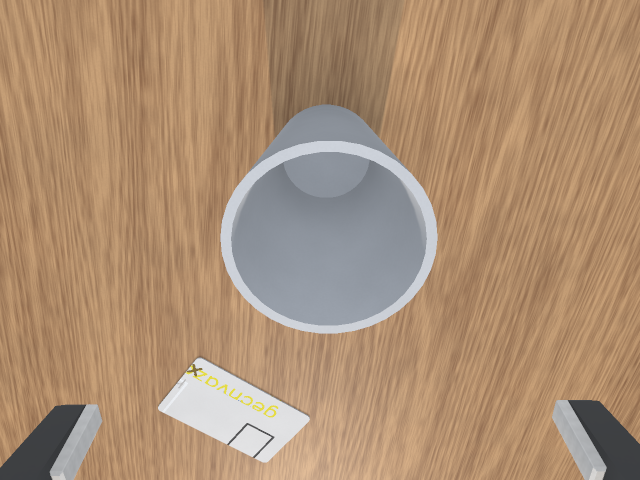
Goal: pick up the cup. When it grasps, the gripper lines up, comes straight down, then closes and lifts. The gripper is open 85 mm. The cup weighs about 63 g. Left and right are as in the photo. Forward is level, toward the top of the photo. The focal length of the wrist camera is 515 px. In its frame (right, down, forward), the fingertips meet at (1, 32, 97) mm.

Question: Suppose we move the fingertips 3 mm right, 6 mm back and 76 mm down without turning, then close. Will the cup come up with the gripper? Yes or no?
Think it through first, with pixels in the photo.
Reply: Open fingertips: (203, 250) and (465, 247)
Their height above the table: 102 mm
Way in: clear.
Between the pads: nothing. They close 3 mm short of it.
Answer: No
